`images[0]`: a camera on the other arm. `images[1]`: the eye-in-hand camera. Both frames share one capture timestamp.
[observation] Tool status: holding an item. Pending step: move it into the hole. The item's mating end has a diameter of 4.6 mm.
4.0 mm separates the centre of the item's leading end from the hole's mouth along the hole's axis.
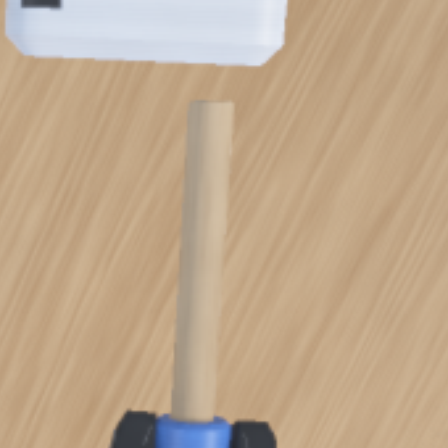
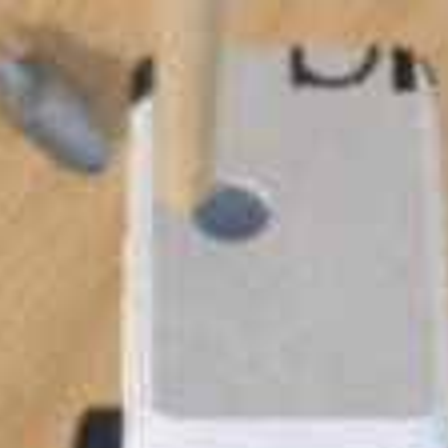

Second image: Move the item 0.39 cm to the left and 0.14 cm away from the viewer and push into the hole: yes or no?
No. That move goes the wrong way. Tilt the item's rear end 5° away from the viewer, pivoting on its tip. Shift the item 0.39 cm to the right and 0.14 cm away from the viewer. Then push it straight in.

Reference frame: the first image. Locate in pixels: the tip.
(211, 101)

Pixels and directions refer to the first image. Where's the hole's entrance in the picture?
(173, 57)

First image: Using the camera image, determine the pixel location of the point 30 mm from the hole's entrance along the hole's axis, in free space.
(152, 354)

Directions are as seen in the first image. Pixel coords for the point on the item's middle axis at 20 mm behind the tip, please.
(199, 304)

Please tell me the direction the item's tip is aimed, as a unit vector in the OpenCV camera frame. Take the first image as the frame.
[0.03, -0.97, -0.26]

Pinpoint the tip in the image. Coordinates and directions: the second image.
(181, 184)

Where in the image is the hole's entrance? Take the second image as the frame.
(231, 209)

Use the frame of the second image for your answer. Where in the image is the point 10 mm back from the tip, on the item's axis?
(186, 90)

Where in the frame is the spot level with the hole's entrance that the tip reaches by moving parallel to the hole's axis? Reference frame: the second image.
(179, 222)

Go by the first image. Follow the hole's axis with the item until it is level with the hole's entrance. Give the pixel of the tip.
(214, 59)
